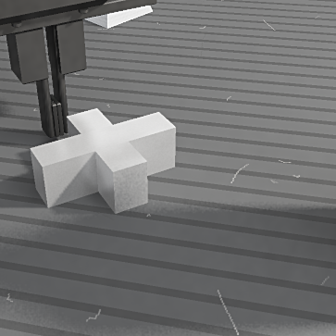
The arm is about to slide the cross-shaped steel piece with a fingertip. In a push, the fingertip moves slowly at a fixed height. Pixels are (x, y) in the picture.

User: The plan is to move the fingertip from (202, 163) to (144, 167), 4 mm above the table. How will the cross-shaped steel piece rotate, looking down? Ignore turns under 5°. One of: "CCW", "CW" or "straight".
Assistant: CCW
